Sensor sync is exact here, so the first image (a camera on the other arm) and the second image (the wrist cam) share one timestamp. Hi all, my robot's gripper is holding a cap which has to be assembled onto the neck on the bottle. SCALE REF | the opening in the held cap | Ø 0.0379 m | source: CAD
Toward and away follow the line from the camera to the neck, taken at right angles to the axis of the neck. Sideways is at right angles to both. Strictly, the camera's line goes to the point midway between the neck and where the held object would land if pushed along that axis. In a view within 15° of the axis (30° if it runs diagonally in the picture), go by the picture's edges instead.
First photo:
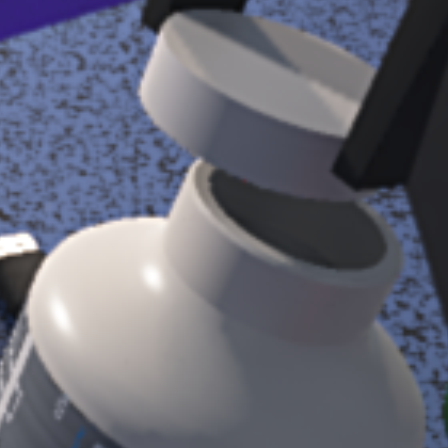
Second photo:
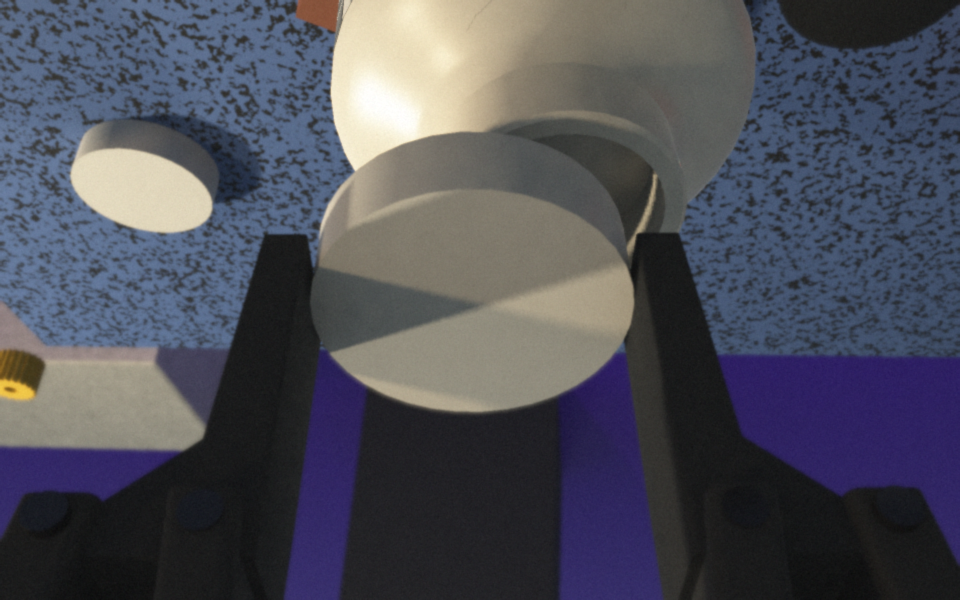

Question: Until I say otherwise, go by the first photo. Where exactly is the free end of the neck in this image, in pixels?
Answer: (297, 212)

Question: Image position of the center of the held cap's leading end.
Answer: (262, 131)

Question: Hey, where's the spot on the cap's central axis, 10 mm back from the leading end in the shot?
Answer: (284, 78)

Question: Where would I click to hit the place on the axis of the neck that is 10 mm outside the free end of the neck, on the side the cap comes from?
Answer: (322, 161)

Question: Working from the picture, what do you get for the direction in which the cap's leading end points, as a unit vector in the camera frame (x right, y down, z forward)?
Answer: [-0.27, 0.85, 0.46]

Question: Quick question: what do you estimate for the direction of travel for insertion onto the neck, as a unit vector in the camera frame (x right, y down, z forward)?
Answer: [-0.29, 0.83, 0.48]

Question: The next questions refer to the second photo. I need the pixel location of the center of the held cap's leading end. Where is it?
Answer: (472, 253)

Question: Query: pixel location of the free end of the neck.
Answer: (561, 218)

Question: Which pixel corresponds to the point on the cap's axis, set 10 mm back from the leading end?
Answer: (472, 305)

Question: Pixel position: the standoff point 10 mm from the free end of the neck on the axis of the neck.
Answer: (568, 266)

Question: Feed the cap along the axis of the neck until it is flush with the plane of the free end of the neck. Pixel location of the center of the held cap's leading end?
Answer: (470, 221)

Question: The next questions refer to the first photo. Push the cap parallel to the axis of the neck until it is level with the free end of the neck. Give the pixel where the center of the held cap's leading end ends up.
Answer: (245, 166)

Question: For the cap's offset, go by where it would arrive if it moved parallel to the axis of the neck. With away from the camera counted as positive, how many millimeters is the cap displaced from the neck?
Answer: 7.9 mm

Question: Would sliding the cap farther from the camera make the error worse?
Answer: Yes

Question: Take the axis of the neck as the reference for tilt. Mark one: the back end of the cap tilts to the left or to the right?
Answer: left

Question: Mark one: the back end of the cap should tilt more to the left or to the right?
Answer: right

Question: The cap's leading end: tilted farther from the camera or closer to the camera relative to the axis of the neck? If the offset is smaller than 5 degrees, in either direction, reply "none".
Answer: none

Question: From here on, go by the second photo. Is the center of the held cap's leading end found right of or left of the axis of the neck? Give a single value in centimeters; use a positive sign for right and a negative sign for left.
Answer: -1.32

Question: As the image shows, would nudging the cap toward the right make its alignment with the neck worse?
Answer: No
